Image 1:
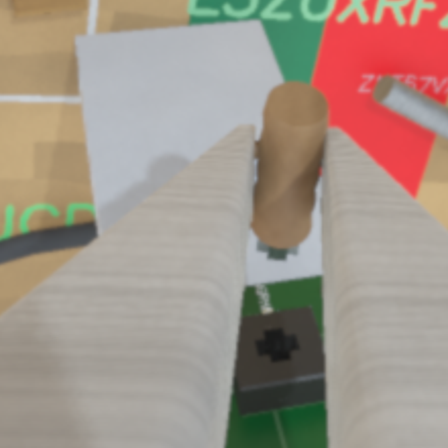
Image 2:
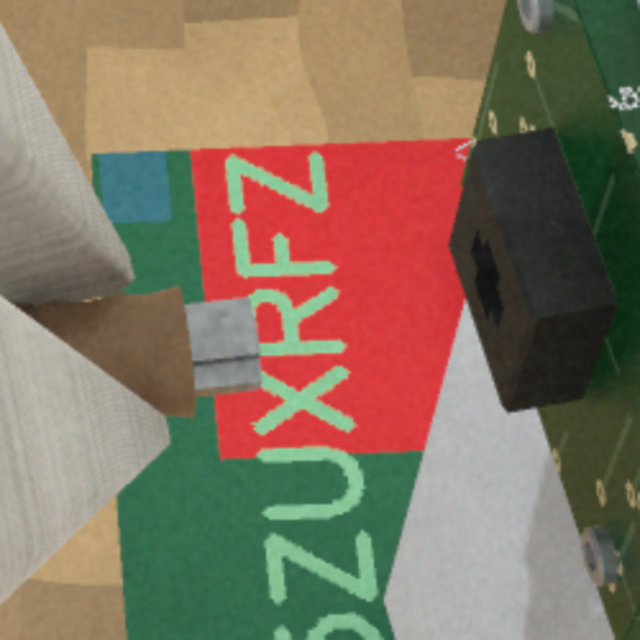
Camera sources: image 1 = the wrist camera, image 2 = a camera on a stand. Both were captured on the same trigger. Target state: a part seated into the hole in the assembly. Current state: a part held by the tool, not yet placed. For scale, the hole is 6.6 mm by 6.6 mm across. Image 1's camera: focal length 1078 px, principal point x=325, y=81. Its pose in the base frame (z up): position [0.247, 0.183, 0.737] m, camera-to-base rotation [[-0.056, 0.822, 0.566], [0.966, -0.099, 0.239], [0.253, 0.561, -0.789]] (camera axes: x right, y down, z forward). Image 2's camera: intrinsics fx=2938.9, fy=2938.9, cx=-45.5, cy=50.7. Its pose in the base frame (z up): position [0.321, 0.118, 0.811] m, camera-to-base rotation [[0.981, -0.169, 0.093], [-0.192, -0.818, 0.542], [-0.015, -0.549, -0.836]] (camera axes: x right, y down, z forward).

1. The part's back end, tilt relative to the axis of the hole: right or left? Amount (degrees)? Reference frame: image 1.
Right, 4 degrees
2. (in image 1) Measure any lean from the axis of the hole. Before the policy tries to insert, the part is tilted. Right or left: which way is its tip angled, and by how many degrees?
Left, 4 degrees
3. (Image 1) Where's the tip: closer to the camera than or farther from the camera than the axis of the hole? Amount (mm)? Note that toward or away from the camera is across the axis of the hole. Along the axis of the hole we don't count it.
Farther, 4.0 mm
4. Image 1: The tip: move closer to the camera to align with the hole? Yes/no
Yes
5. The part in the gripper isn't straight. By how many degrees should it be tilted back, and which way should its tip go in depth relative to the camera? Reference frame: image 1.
4°, tip away from the camera
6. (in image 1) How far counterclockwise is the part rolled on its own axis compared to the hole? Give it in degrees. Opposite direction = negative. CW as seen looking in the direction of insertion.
-14
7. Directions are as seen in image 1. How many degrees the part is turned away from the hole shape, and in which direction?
14° clockwise
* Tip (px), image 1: x=277, y=247
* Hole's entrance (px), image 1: x=277, y=344
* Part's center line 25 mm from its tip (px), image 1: x=297, y=106
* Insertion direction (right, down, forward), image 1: [-0.06, 0.82, 0.57]
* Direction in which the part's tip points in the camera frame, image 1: [-0.13, 0.86, 0.50]
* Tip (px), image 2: x=255, y=343
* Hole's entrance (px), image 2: x=487, y=279
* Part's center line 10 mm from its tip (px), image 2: x=118, y=359
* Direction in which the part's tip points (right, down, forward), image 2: [0.99, -0.12, 0.00]
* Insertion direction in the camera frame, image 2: [0.98, -0.17, 0.09]
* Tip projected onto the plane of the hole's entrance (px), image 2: x=478, y=302
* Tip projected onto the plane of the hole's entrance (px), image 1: x=273, y=325
